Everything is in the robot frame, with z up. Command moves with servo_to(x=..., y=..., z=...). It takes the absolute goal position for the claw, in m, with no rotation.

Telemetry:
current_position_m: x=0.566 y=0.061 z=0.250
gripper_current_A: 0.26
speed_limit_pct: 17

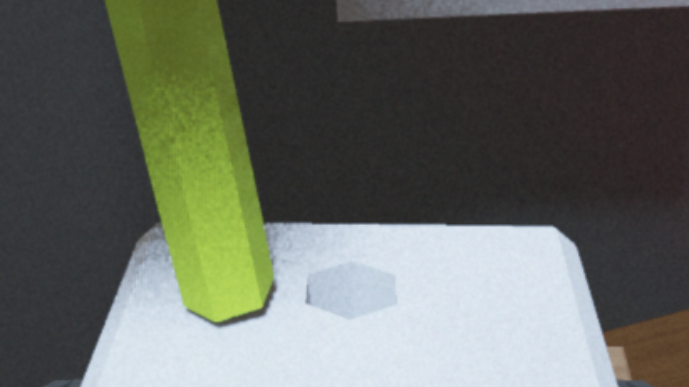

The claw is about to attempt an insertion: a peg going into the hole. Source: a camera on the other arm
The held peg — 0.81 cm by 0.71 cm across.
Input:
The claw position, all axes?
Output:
x=0.566 y=0.061 z=0.250
